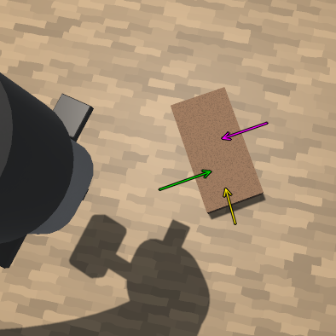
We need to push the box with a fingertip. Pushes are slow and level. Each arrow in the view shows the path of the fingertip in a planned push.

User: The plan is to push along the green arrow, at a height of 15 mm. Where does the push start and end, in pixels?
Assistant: From [159, 189] to [210, 171]

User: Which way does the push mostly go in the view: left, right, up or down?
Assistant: right

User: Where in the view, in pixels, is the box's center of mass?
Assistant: [216, 150]

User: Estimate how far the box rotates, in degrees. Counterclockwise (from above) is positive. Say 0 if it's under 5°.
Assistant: 17
